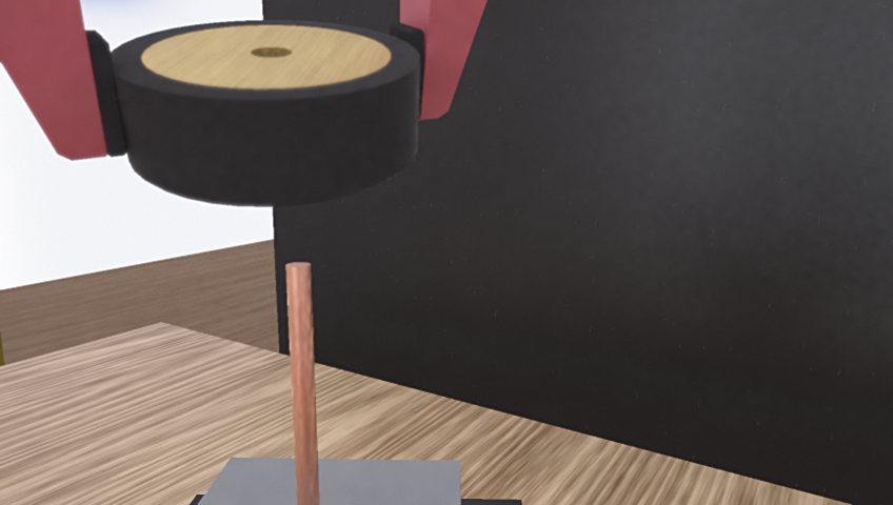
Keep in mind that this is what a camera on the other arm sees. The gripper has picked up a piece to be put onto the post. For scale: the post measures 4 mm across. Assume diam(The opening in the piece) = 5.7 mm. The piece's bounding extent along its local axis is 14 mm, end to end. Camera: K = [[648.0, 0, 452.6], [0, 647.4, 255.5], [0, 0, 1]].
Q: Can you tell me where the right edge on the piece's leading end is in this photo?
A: (415, 141)
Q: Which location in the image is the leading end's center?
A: (280, 146)
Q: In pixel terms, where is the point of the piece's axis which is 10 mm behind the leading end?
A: (274, 82)
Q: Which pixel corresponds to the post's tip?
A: (298, 264)
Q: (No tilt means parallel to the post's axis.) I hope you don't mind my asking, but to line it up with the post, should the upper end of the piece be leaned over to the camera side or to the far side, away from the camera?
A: Far side
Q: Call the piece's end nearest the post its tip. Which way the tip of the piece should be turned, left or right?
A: It should be turned to the left.
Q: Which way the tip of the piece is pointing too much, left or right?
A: It points too much to the right.
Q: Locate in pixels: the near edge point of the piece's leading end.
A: (284, 209)
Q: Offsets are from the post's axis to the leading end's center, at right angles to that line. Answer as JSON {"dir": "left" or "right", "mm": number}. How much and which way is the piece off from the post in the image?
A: {"dir": "left", "mm": 2}
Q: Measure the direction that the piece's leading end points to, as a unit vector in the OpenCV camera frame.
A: [-0.05, 0.85, 0.52]
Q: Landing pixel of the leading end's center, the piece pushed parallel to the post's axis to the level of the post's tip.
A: (285, 270)
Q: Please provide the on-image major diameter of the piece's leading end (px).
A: 288 px
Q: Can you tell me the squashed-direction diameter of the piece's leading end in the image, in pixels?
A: 107 px
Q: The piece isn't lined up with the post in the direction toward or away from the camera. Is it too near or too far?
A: Too near
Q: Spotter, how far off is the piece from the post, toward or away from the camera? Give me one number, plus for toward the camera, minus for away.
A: +4 mm
